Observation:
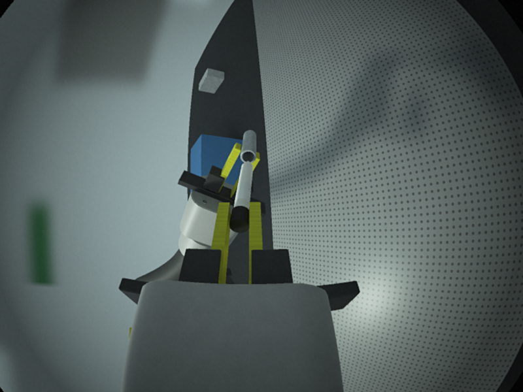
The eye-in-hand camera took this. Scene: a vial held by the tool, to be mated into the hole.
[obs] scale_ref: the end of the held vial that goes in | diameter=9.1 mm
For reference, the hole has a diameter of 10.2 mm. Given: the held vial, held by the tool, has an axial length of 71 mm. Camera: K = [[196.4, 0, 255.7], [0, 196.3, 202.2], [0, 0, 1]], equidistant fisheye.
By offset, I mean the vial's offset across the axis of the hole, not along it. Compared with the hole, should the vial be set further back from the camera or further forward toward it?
Further forward

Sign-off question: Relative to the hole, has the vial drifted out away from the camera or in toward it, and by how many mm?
Out away from the camera, 4.0 mm

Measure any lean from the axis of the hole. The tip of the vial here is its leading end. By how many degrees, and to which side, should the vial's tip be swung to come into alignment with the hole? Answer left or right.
2 degrees, left
